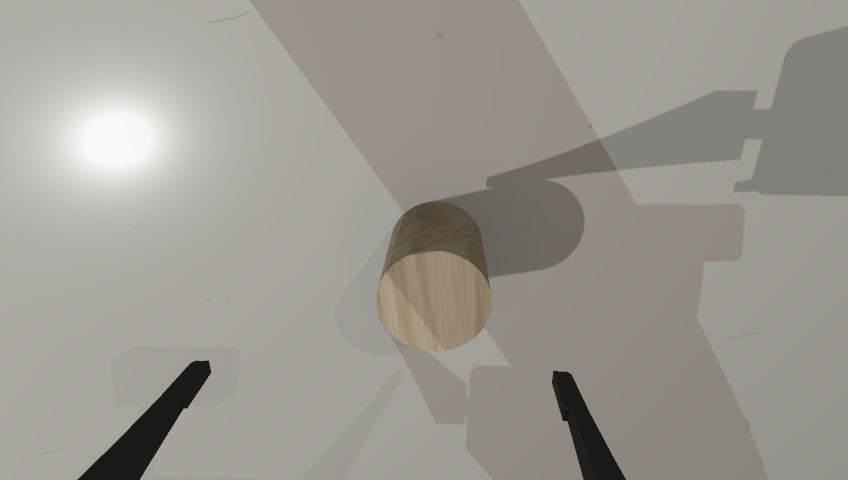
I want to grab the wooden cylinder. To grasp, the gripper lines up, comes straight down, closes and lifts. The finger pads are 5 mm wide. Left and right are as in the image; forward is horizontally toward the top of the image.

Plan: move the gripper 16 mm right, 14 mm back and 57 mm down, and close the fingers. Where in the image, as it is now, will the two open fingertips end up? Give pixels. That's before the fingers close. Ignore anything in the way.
[306, 311] and [560, 318]

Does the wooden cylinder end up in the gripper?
No.

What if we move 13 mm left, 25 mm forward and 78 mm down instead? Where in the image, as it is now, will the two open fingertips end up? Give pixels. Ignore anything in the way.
[246, 209] and [492, 213]

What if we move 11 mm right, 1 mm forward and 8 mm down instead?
[253, 349] and [582, 358]

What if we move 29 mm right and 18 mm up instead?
[281, 408] and [668, 421]

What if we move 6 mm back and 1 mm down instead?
[213, 379] and [549, 389]

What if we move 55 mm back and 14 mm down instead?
[249, 459] and [530, 470]
